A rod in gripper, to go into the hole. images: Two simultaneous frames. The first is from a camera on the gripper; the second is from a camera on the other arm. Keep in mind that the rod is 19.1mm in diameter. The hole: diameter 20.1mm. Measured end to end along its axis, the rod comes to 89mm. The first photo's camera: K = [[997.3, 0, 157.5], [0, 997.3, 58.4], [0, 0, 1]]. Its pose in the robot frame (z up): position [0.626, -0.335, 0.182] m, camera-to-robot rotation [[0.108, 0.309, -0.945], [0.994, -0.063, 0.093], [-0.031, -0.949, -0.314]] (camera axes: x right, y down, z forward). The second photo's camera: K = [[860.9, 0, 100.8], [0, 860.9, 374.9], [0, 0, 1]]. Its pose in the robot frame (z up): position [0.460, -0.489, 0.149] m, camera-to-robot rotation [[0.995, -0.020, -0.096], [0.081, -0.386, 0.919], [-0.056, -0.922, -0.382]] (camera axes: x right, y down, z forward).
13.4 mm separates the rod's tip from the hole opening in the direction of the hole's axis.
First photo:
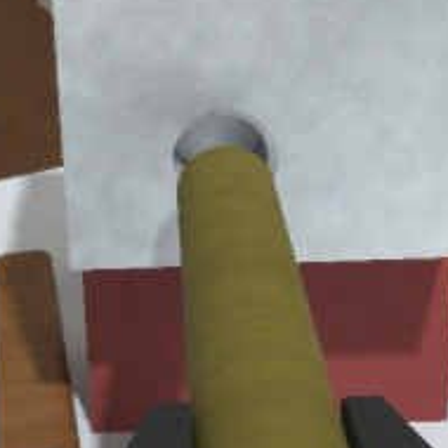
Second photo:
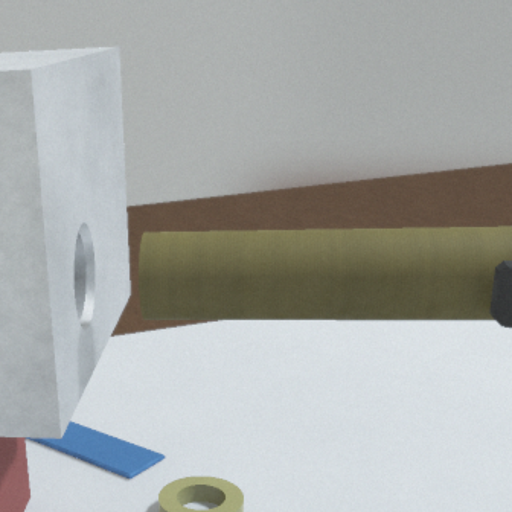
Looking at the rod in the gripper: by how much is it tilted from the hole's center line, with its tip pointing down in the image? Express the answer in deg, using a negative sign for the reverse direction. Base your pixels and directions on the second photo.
0
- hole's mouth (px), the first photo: [221, 162]
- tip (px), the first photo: [225, 191]
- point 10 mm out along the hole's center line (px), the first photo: [224, 183]
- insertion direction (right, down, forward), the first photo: [-0.01, -0.31, 0.95]
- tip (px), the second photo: [145, 276]
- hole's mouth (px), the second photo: [85, 276]
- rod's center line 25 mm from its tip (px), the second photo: [260, 275]
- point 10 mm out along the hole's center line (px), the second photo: [129, 276]
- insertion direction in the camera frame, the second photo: [-0.98, -0.02, 0.18]
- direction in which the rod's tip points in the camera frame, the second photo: [-0.98, -0.02, 0.19]
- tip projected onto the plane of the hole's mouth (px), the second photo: [85, 276]
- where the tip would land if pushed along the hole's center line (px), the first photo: [220, 162]
